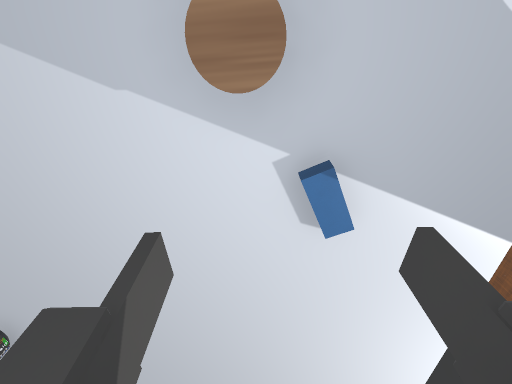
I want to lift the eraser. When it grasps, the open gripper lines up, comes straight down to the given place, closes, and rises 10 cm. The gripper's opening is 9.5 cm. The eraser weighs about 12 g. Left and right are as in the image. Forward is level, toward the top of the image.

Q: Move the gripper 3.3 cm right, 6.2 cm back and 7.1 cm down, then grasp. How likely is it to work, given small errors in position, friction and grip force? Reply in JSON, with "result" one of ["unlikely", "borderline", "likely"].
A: {"result": "unlikely"}
